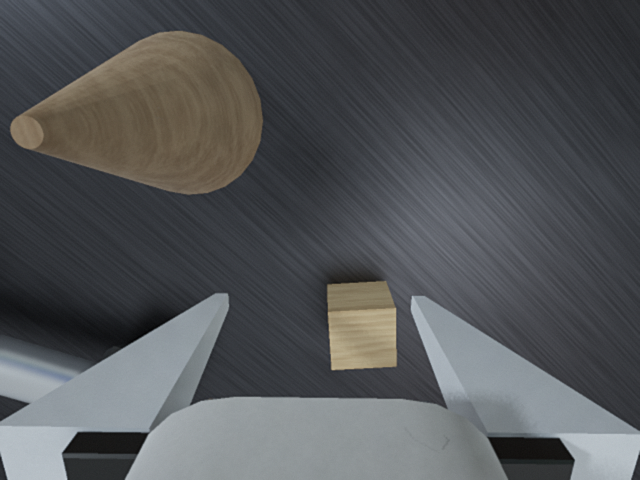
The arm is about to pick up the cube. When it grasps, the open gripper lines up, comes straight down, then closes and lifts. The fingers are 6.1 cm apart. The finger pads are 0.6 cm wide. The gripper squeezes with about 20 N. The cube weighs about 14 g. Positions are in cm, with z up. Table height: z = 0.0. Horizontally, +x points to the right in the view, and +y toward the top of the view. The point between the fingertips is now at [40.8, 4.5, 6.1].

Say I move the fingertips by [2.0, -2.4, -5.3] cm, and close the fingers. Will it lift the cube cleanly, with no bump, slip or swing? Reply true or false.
true

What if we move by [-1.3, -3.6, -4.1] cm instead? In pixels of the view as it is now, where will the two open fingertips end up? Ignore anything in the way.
[224, 331] and [359, 333]

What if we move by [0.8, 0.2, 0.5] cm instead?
[250, 302] and [441, 305]
